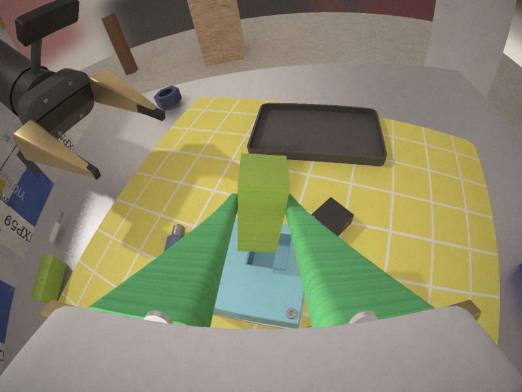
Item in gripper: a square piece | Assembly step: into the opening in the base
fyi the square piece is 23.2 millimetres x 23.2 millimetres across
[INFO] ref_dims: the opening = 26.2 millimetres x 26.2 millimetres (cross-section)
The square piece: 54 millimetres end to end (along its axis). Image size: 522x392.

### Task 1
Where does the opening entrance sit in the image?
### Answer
[269, 248]
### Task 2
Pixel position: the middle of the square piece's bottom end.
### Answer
[257, 236]
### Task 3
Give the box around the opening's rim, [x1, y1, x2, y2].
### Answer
[246, 229, 291, 269]
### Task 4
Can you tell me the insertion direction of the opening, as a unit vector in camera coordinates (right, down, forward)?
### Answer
[0.13, 0.58, 0.80]
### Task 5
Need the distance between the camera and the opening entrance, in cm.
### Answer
16.9 cm
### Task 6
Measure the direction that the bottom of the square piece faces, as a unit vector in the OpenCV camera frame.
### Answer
[-0.07, 0.71, 0.70]
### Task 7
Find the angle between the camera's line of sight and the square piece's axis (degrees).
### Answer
37°
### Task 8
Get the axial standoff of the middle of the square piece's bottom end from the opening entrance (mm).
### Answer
15.8 mm
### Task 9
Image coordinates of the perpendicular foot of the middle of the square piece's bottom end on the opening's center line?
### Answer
[266, 238]
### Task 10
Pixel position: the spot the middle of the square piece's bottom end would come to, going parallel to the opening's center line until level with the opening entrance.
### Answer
[260, 246]
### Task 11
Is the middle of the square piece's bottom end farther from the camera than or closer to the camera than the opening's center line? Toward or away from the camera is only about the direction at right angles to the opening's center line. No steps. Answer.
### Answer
farther
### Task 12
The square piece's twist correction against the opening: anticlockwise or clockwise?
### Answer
The twist correction is clockwise.
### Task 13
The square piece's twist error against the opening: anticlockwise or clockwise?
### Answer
The twist error is anticlockwise.
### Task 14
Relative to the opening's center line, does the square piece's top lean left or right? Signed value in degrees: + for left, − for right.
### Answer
-14
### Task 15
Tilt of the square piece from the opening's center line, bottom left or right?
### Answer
left
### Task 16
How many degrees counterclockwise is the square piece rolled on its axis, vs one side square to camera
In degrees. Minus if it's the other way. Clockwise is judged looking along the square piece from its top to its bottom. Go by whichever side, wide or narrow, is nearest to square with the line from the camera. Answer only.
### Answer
4
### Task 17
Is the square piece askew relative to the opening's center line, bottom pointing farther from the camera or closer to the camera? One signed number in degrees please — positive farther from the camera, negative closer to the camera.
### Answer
-7
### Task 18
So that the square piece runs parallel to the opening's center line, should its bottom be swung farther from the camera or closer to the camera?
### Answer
farther
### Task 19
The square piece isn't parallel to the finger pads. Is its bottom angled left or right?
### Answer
left
